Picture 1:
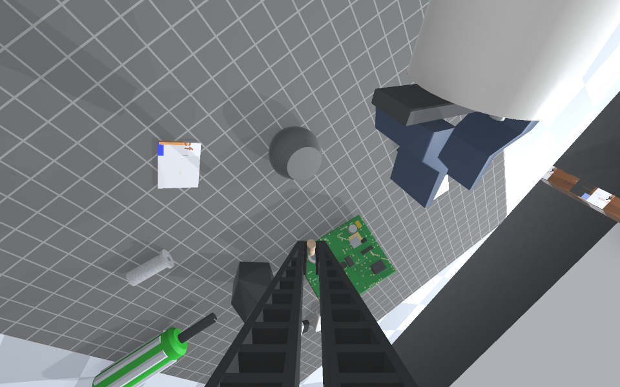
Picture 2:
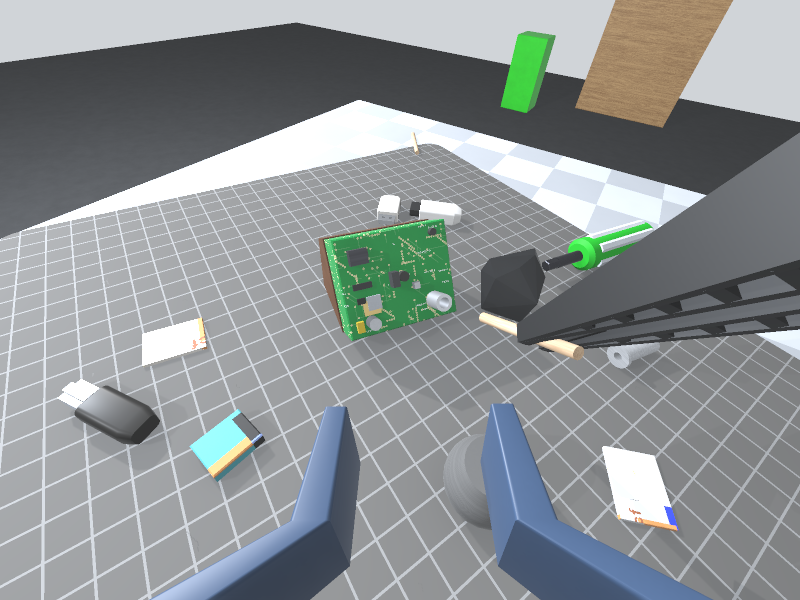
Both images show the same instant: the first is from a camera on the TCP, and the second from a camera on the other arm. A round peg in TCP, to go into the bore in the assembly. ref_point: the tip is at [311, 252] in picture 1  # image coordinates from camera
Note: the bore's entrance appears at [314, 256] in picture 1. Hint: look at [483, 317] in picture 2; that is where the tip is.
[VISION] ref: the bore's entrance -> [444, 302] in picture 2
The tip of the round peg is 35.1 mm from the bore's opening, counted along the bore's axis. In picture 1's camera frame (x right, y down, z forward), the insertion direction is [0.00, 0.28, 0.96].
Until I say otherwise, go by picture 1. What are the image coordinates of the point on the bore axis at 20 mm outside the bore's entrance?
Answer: [314, 254]
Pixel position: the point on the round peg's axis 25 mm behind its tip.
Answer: [311, 249]
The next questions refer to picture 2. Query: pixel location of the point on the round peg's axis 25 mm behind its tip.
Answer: [518, 330]
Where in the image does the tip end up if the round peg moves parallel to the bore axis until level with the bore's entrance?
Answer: [448, 304]
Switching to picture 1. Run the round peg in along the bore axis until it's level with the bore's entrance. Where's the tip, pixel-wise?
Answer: [311, 256]
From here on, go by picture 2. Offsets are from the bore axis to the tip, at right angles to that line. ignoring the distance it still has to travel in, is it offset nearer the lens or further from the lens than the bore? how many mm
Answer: further from the lens, 2.6 mm
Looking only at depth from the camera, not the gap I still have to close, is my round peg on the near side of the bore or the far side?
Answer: It's on the far side.
